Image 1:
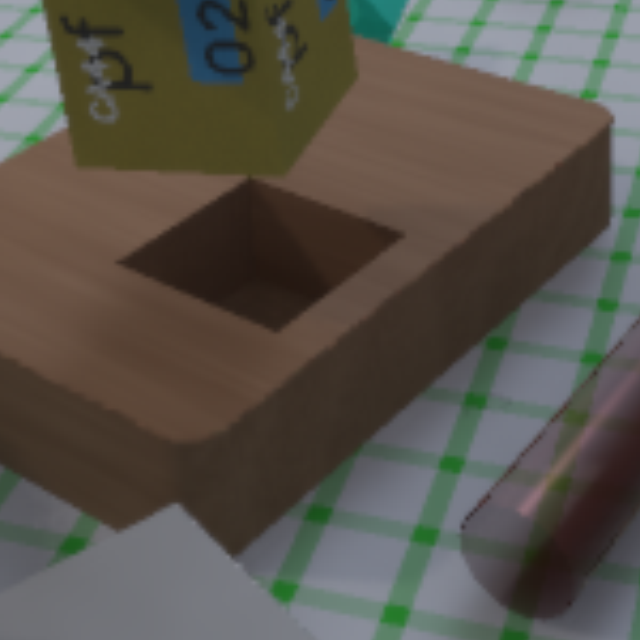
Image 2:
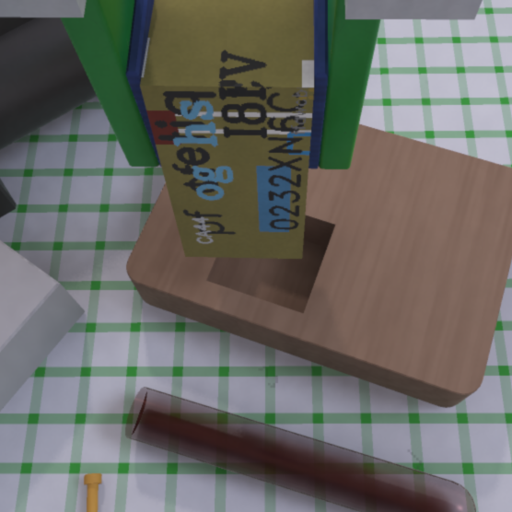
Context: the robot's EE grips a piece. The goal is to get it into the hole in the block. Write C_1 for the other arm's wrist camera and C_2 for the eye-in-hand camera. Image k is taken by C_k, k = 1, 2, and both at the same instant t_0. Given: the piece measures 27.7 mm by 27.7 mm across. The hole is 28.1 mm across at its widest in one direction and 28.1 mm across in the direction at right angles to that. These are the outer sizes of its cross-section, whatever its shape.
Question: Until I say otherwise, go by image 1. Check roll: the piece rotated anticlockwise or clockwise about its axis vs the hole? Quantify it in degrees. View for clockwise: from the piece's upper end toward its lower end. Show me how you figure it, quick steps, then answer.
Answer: Across its lower end, its midline runs from [124, 117] to [323, 124]
Matched to the hole, that would run from [143, 103] to [306, 140]
So it's rolled about 18° anticlockwise
Answer: Anticlockwise, 18°
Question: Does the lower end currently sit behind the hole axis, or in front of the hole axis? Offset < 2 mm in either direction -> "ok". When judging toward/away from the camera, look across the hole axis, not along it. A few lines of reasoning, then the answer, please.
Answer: Image 1: lower end at [221, 121], hole at [262, 248]
Image 2: lower end at [246, 208], hole at [271, 252]
Let g be the gap along the axis, d the offset away from image 1's camera, and s the offset to the right in image 1
s ≈ -4.1 mm
In image 1 it looks 16.3 mm out along the axis: 0.85 g + 0.52 d + 0.01 s = 16.3
In image 2 it looks -6.0 mm across the axis (right is positive): 0.94 d + 0.35 s = -6.0
Solving: g = 22.2 mm, d = -4.9 mm
Answer: In front
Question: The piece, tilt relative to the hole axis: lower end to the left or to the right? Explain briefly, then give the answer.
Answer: Lower end at [221, 121]
10 mm back along its center line: [209, 49]
If it were straight, that would be at [216, 49]
The difference has a component of 7.0 px to the left
At about 7.99 px/mm, that's 7.0 / 7.99 = 0.9 mm
Its upper end leans asin(0.9 / 10) = 5° that way, so its lower end points to the right
Answer: Right
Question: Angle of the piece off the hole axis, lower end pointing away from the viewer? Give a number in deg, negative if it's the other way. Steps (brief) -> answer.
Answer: If it were straight, the piece would be seen about 63° from end-on
It's seen about 65° from end-on
Its upper end leans 65 - 63 = 2° away from the viewer, so its lower end points toward the viewer
Answer: -2
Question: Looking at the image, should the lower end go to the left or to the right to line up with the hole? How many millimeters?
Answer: Right, 4.1 mm
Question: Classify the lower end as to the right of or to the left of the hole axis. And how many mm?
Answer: Left, 4.1 mm
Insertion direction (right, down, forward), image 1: [0.06, 0.93, 0.37]
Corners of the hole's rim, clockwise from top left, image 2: [242, 195], [335, 224], [303, 313], [206, 280]
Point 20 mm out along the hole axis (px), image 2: [270, 219]
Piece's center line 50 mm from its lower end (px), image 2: [233, 53]
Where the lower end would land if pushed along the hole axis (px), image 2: [250, 245]
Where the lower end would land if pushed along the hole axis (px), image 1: [232, 270]
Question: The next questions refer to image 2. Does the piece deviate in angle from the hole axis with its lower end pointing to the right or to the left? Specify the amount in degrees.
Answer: Left, 1°
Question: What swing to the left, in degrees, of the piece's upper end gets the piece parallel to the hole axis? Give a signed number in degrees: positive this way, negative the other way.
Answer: +1
